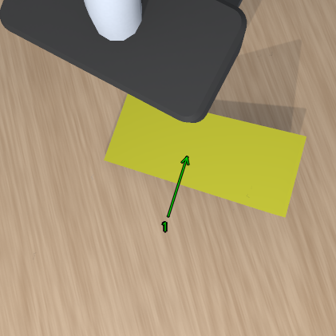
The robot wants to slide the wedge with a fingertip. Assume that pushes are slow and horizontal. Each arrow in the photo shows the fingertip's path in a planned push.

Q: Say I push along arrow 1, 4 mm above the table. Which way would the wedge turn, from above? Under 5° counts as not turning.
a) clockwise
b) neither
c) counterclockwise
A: a
